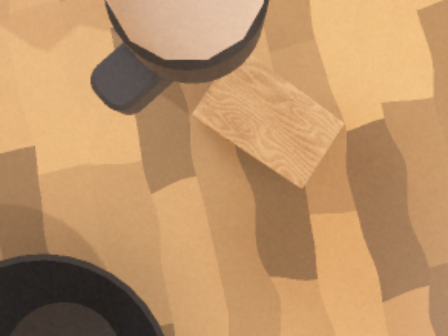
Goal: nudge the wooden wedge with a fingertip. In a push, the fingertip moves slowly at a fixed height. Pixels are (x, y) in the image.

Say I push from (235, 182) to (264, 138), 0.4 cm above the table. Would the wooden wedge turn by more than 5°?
Yes
